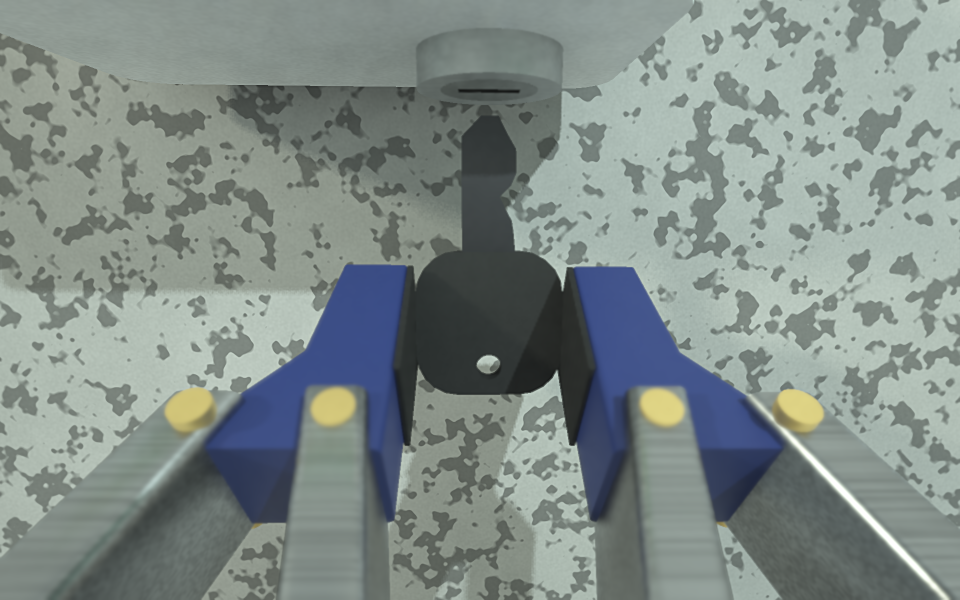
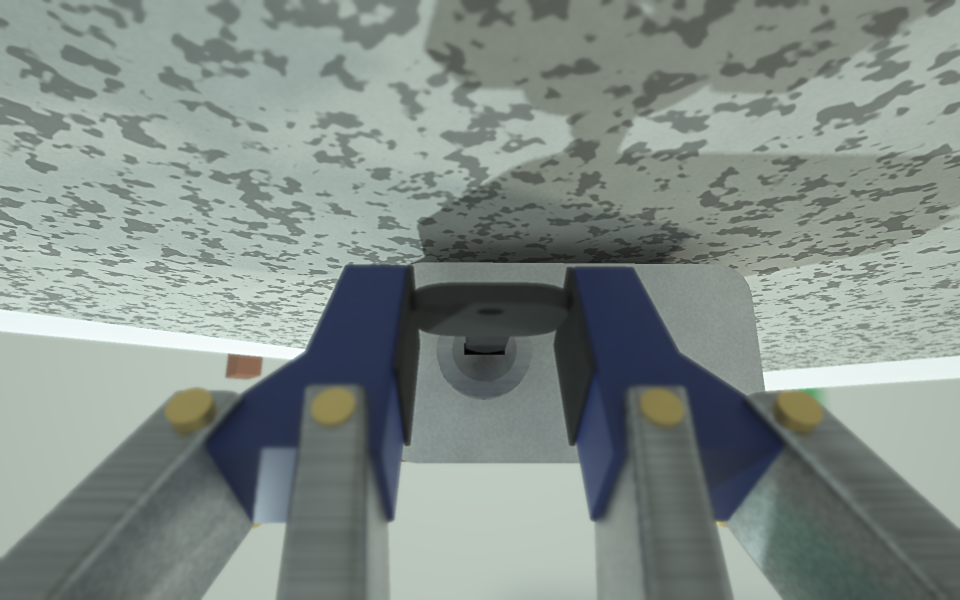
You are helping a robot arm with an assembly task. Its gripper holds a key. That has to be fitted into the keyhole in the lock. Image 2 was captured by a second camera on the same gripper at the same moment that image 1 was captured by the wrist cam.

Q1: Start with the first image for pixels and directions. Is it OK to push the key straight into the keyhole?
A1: Yes. It's lined up and straight, so push it straight in.
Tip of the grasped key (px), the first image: (489, 116)
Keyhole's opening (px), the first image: (489, 90)
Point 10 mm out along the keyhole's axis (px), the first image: (488, 160)
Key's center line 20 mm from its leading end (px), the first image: (489, 250)
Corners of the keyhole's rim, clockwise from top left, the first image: (458, 88), (520, 89), (518, 93), (458, 92)
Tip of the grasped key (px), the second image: (484, 347)
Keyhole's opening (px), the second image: (484, 349)
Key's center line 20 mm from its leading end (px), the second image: (487, 328)
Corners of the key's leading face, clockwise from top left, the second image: (478, 343), (490, 343), (490, 352), (478, 352)
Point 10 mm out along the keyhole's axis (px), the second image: (485, 340)
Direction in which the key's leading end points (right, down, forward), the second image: [-0.01, 0.26, 0.97]
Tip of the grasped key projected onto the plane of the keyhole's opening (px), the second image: (484, 350)
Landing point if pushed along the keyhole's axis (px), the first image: (489, 90)
